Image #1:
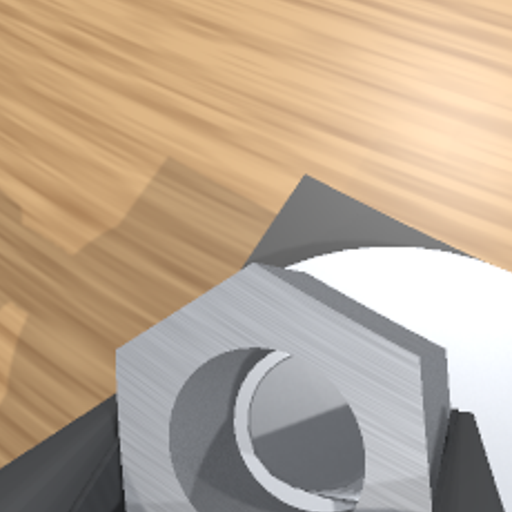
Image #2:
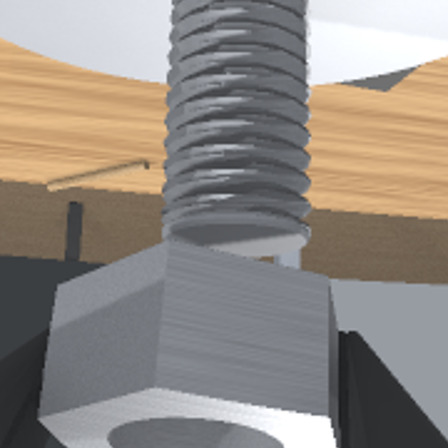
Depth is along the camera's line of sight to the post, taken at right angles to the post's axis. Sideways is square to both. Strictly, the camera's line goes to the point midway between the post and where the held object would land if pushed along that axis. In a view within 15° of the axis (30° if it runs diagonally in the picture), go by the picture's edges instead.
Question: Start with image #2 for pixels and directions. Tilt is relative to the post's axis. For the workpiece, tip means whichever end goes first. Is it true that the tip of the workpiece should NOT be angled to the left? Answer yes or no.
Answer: no

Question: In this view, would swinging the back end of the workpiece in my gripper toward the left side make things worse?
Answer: Yes

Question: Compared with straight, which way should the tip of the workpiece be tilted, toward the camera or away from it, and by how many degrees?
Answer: Toward the camera, 17.2°

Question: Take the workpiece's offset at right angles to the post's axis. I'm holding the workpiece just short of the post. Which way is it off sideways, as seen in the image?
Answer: Left.

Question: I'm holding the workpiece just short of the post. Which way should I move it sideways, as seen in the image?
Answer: Right.

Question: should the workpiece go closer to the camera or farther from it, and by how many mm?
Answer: farther from the camera, 2.9 mm

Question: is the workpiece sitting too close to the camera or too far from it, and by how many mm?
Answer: too close to the camera, 2.9 mm
